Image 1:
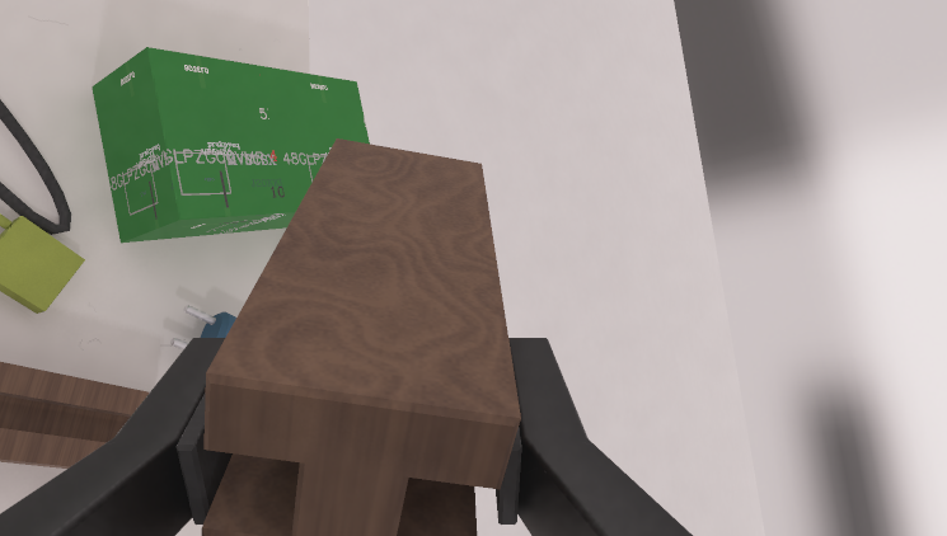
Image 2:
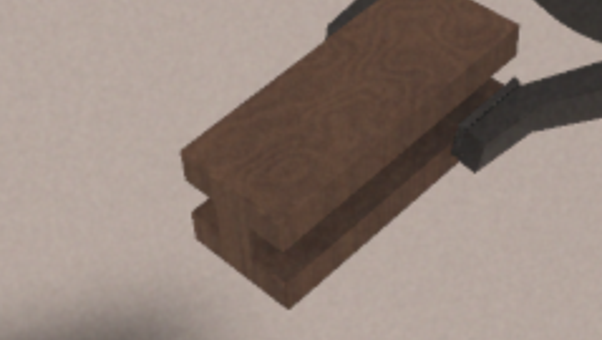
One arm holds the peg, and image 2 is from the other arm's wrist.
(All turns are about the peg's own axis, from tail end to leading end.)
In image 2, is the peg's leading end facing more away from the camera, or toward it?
Toward
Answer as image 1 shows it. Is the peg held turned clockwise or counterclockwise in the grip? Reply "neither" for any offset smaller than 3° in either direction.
Clockwise
